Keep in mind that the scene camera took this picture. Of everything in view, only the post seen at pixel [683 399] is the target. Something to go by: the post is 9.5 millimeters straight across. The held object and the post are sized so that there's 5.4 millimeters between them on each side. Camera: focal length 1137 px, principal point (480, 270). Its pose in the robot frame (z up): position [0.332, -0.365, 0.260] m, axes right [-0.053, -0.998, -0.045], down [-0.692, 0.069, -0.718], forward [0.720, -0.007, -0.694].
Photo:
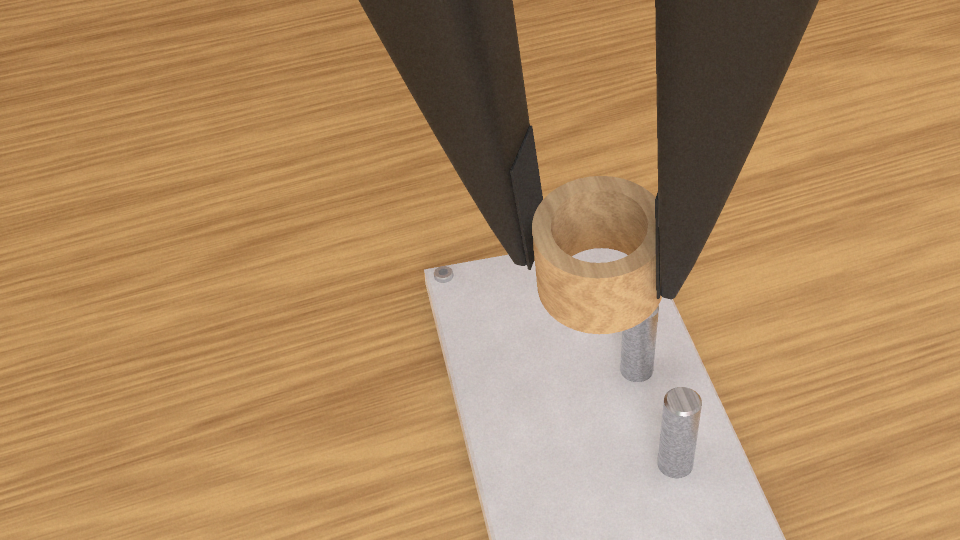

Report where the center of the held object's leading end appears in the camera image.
(600, 283)

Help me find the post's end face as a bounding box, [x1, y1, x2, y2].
[667, 387, 699, 412]

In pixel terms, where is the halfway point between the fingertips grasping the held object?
(600, 262)

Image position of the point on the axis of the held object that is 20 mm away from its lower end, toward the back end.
(599, 225)

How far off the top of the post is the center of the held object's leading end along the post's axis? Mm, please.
42.8 mm

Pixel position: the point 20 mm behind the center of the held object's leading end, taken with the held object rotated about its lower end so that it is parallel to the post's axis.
(603, 216)

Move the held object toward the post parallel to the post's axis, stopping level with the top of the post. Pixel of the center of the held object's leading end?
(595, 404)

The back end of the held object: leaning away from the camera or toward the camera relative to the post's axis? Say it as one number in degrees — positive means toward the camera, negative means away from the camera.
8

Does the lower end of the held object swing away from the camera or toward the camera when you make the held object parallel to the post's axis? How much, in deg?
Toward, 8 degrees

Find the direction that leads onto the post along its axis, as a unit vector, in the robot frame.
[0.00, 0.00, -1.00]

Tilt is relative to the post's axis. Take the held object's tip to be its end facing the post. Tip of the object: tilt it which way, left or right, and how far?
2° to the left

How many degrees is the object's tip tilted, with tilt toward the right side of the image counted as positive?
2°

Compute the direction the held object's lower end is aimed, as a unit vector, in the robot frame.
[0.12, -0.06, -0.99]

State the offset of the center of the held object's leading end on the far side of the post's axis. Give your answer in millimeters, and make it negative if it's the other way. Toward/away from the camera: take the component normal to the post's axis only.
-4.2

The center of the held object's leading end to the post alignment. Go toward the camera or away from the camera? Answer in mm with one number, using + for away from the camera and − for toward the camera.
4.2

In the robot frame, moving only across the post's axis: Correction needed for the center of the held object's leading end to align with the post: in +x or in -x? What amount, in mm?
-x, 0.5 mm

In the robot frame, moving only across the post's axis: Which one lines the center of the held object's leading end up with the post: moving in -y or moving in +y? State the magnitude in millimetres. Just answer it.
-y, 22.0 mm
